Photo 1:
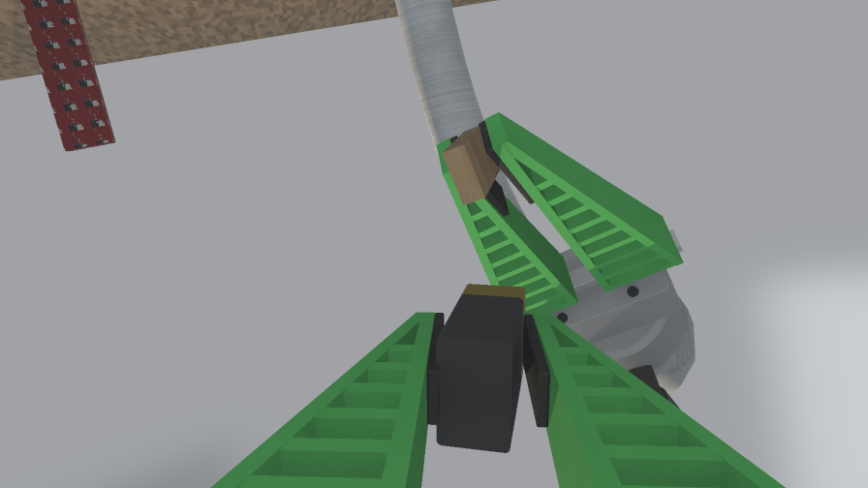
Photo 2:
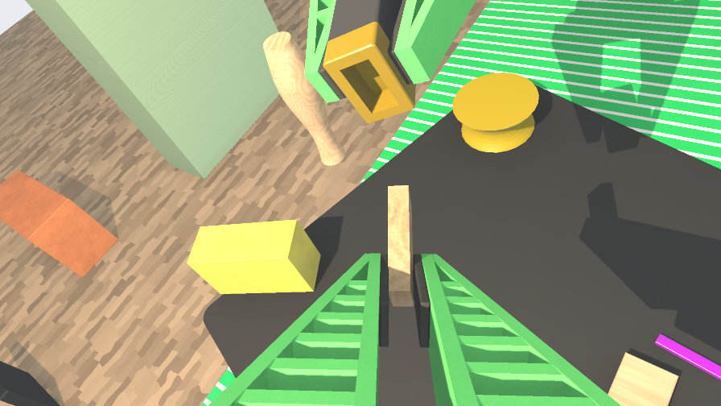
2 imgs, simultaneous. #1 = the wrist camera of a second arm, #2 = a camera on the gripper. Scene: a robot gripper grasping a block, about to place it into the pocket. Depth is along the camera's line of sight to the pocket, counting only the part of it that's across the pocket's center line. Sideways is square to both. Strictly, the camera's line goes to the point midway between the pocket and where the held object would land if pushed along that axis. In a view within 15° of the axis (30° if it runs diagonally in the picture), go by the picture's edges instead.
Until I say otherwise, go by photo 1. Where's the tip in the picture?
(463, 175)
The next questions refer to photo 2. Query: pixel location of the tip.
(400, 197)
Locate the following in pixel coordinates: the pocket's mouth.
(370, 88)
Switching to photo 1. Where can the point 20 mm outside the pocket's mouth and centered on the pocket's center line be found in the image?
(502, 305)
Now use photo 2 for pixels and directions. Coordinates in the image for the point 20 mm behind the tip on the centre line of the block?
(400, 251)
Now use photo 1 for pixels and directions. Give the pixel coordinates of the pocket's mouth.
(494, 329)
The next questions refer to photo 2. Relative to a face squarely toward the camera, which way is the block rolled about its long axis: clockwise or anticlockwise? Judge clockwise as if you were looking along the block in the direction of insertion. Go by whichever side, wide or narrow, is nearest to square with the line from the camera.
anticlockwise
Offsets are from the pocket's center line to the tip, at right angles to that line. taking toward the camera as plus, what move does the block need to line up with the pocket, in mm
+41.2 mm
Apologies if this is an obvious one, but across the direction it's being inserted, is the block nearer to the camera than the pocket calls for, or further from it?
further
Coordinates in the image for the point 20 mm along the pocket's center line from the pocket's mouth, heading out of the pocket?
(363, 142)
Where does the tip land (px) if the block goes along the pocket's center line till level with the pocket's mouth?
(401, 178)
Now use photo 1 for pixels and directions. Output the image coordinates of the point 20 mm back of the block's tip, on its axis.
(475, 160)
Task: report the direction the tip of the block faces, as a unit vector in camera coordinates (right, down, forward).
[-0.22, 0.34, -0.91]
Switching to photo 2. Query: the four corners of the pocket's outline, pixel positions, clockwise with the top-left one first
(339, 70), (368, 59), (399, 104), (371, 113)
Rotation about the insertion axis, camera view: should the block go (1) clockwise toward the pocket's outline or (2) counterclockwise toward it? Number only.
2
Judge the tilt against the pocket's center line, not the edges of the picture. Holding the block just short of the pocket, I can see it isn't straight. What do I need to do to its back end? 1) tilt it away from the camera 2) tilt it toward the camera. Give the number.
2
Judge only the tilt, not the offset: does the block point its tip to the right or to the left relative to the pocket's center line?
left
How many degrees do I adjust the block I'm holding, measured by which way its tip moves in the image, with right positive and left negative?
4°
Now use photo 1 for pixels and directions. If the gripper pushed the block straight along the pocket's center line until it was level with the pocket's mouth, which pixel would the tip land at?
(458, 179)
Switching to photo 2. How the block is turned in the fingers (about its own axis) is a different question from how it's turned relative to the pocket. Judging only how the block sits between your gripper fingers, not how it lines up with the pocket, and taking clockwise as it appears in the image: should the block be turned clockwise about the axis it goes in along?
Yes
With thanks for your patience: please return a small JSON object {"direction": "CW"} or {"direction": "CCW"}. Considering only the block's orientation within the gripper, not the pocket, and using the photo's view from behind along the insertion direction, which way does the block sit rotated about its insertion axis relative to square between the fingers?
{"direction": "CCW"}
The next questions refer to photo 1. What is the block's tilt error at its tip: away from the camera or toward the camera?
The tip is off by 6° away from the camera.
